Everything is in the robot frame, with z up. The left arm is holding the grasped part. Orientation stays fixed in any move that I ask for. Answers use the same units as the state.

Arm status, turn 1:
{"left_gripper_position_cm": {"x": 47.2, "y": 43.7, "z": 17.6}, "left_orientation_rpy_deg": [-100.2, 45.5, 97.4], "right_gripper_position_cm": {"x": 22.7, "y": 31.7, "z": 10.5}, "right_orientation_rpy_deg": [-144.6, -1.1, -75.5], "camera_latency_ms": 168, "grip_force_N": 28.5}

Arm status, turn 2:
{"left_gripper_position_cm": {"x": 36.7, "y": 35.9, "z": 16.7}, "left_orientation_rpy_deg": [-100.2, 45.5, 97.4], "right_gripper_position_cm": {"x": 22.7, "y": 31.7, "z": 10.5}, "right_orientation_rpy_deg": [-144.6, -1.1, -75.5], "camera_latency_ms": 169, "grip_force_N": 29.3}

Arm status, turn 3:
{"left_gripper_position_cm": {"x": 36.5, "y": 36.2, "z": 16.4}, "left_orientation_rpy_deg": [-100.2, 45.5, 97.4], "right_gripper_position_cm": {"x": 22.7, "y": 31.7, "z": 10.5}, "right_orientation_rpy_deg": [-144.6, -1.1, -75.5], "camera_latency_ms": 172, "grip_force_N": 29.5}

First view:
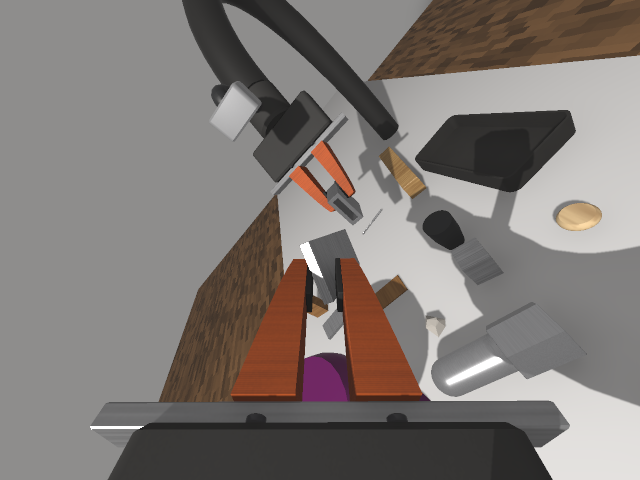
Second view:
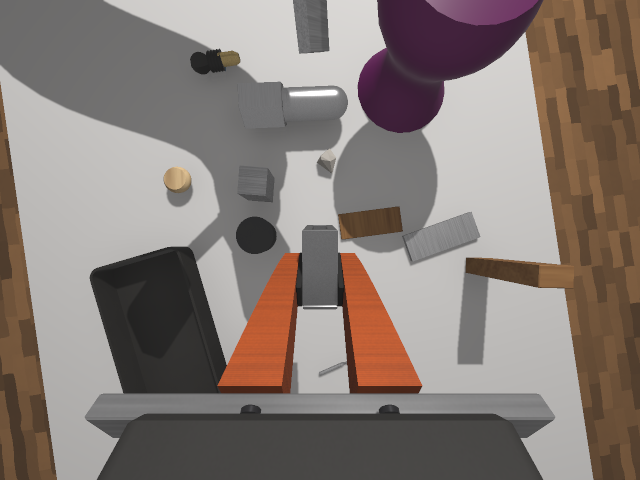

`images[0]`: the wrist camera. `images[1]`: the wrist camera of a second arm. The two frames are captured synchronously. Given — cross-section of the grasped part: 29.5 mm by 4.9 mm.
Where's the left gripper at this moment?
{"x": 36.5, "y": 36.2, "z": 16.4}
